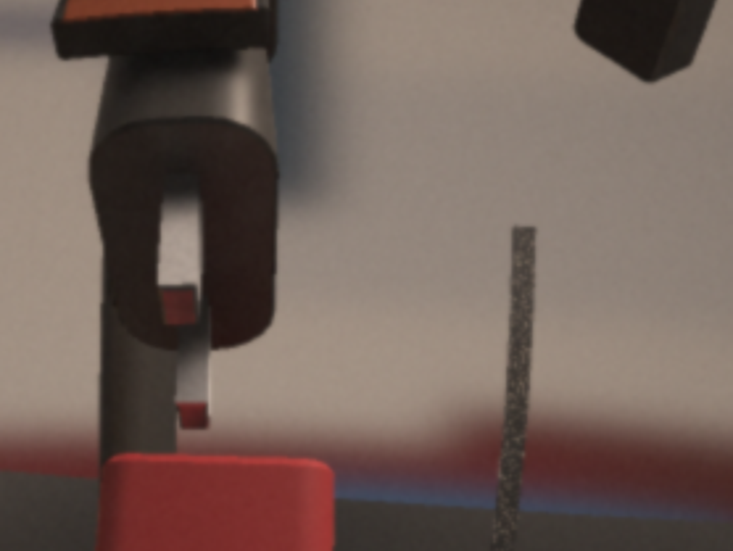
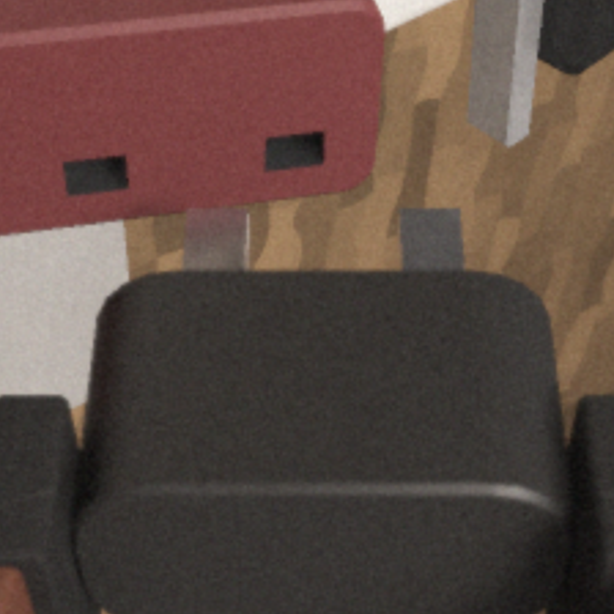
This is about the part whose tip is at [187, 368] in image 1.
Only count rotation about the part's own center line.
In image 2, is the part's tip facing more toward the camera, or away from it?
away
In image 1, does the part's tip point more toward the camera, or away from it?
toward
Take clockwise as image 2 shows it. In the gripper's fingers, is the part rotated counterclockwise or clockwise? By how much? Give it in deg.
0°
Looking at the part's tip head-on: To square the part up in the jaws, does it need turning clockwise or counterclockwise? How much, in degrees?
0°
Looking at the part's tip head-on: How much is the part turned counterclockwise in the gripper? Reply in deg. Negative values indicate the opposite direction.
0
